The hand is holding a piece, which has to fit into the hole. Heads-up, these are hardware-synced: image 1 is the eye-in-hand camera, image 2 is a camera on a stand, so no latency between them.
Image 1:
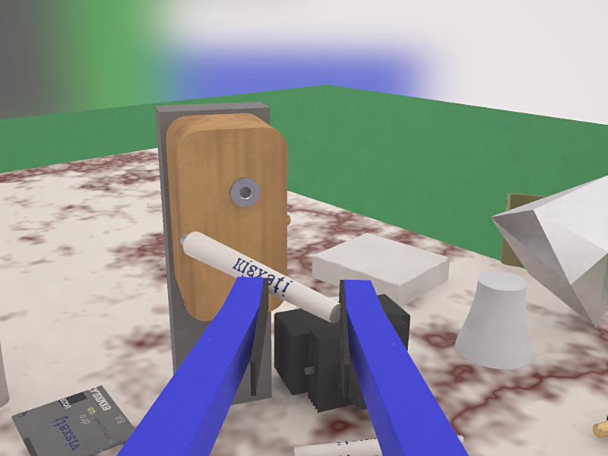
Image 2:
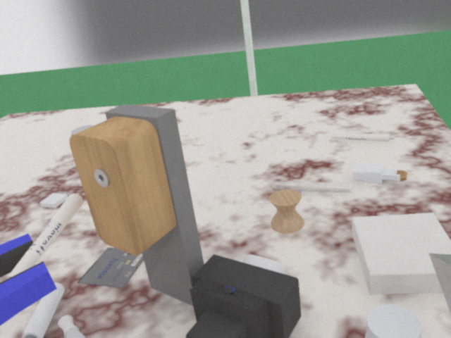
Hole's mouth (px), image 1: (245, 192)
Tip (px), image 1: (184, 239)
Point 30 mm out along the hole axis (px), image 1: (269, 221)
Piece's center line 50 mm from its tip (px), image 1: (292, 292)
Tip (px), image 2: (79, 195)
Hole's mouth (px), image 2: (101, 178)
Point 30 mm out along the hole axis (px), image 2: (50, 206)
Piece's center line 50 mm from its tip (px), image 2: (33, 255)
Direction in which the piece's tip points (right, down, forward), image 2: [0.12, -0.48, 0.87]
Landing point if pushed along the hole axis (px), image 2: (82, 193)
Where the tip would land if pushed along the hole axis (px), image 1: (183, 237)

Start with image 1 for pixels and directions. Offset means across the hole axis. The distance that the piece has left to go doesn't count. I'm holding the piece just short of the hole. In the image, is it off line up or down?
down

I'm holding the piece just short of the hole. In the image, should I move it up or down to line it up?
up

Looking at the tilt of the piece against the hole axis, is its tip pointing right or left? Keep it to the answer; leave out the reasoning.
Left

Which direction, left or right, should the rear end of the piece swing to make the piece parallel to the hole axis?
Left

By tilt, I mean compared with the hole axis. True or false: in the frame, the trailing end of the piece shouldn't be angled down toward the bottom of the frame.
True

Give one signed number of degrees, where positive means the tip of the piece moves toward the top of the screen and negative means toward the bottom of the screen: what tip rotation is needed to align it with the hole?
-3.0

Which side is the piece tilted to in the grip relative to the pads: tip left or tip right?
Left

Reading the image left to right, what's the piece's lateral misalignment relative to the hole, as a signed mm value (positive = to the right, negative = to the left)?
-21.6 mm
